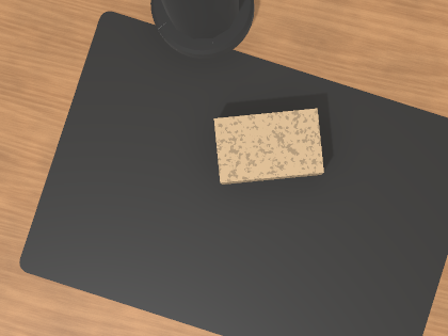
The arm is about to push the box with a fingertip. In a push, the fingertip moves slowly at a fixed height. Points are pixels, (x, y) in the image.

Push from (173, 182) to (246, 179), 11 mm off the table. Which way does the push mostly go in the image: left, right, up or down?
right

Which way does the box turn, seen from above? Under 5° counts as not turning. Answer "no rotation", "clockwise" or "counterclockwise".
counterclockwise
